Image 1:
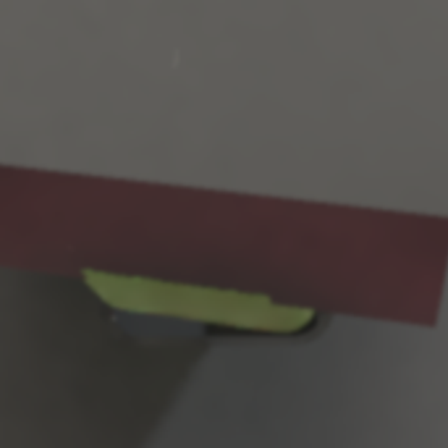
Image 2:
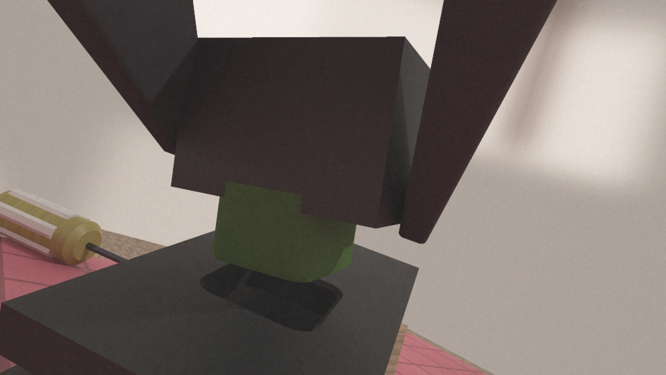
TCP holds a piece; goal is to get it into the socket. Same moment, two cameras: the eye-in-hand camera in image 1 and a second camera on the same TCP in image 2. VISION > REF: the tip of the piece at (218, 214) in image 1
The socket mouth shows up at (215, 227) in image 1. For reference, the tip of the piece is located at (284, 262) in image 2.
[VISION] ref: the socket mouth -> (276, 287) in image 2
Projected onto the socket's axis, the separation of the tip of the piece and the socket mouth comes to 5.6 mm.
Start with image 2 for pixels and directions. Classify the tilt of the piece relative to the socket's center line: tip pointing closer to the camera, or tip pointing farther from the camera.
Closer
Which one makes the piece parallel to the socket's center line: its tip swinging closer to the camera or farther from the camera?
Farther
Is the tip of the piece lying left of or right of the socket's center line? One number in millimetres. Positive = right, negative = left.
0.1
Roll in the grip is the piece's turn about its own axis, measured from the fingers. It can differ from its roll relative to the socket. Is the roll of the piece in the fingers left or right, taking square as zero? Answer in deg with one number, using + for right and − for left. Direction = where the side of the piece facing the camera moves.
-10
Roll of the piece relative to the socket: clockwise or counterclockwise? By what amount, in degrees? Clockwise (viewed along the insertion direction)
Clockwise, 10°
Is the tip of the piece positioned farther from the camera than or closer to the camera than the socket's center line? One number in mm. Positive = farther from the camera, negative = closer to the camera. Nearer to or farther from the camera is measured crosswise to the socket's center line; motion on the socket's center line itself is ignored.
0.1
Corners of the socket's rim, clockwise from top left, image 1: (111, 126), (317, 125), (327, 335), (107, 336)
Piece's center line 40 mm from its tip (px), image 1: (135, 28)
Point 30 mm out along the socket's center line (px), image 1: (228, 144)
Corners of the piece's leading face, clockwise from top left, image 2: (208, 257), (270, 245), (351, 266), (303, 284)
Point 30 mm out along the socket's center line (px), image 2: (317, 144)
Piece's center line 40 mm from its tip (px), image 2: (312, 60)
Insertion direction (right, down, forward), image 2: [-0.28, 0.94, 0.17]
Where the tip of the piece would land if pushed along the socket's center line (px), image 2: (276, 287)
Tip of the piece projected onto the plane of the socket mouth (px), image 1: (216, 226)
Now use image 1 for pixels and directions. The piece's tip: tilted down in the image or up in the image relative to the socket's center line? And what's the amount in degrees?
Down, 5°
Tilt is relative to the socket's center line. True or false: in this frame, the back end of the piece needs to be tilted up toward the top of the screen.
False
